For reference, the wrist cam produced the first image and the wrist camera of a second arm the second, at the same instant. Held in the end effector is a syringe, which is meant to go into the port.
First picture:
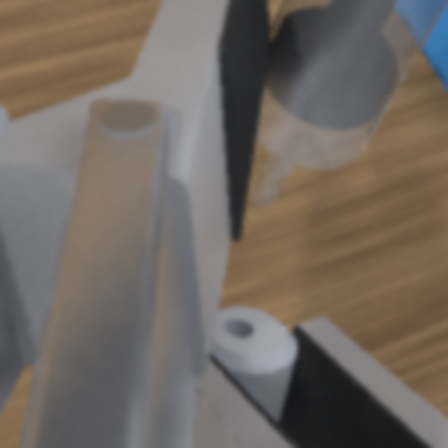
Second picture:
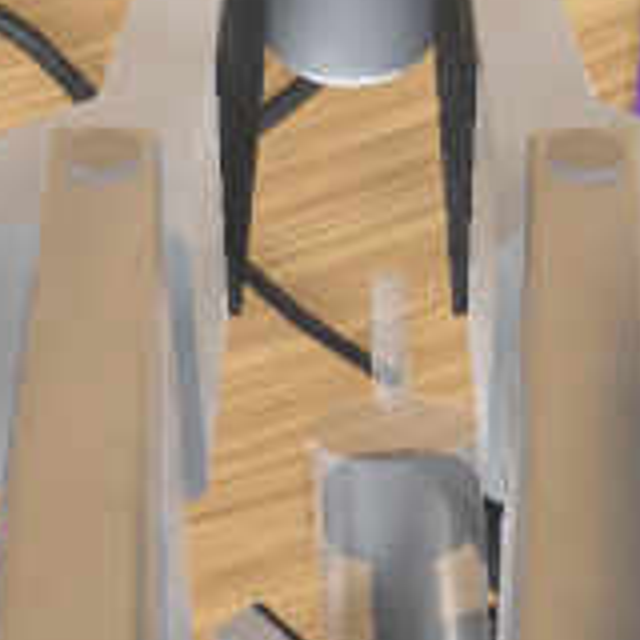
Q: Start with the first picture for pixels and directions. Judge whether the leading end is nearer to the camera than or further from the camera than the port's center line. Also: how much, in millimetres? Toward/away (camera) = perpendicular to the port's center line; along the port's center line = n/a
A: 3.3 mm nearer
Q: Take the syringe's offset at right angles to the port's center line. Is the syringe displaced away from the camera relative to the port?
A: No
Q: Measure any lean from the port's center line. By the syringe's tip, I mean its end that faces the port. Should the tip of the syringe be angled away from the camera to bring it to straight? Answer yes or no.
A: no
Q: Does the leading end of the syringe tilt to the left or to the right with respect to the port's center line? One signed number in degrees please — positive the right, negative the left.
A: -10
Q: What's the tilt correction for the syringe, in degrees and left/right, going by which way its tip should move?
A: 10° right
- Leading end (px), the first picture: [262, 197]
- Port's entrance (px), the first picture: [238, 328]
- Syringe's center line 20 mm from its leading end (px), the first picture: [310, 103]
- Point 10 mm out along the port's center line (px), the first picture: [250, 276]
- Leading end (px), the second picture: [387, 273]
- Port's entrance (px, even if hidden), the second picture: [359, 46]
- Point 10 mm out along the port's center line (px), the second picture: [359, 133]
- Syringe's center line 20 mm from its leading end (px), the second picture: [396, 448]
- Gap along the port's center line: 26.2 mm
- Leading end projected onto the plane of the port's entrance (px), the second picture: [389, 57]
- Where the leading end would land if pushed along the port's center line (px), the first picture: [230, 339]
